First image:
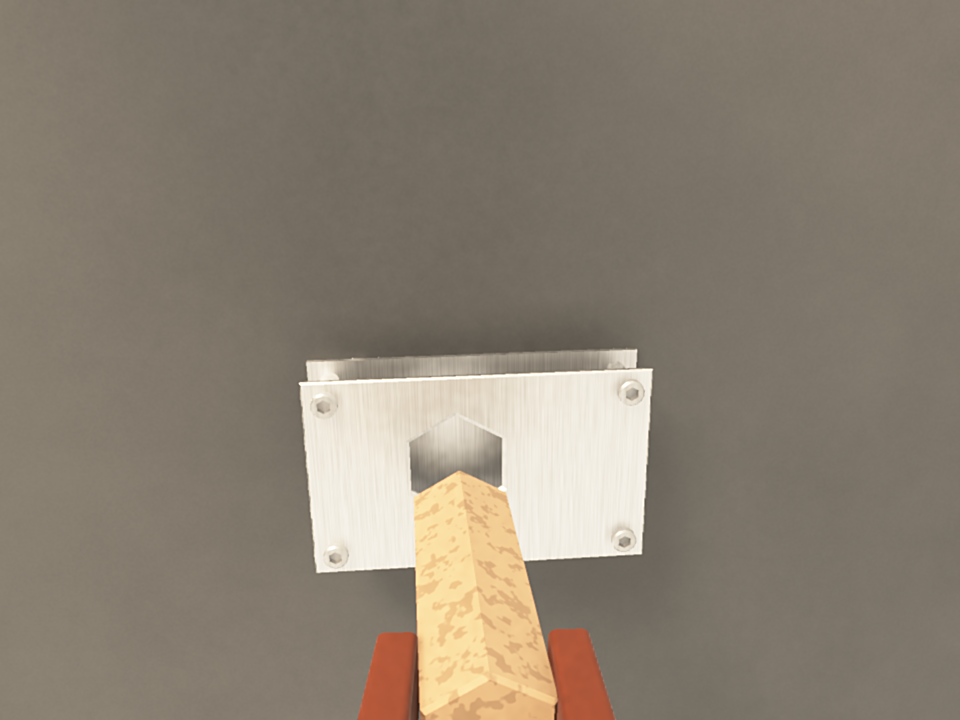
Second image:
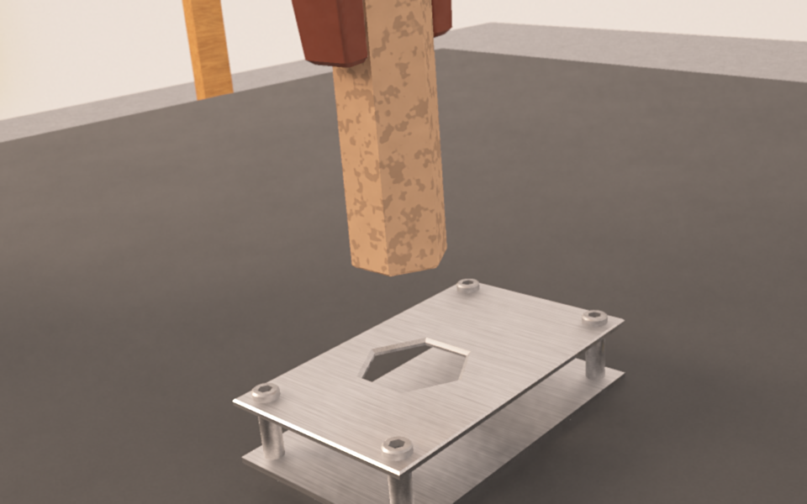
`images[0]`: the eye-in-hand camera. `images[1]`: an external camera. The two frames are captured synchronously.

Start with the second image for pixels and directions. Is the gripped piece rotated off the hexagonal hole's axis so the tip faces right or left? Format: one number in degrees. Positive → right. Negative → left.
0
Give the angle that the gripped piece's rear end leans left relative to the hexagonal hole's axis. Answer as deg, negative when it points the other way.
0
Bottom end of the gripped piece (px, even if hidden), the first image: (460, 516)
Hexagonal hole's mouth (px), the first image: (456, 465)
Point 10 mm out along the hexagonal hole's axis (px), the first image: (459, 484)
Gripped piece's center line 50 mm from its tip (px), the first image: (481, 672)
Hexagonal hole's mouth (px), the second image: (414, 363)
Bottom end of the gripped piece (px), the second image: (400, 259)
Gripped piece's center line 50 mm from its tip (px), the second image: (382, 41)
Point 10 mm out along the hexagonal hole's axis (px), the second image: (411, 326)
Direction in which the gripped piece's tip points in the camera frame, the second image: [0.07, 0.94, 0.34]
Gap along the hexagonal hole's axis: 27 mm
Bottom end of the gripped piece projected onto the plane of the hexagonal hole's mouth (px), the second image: (409, 363)
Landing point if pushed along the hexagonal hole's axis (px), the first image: (453, 462)
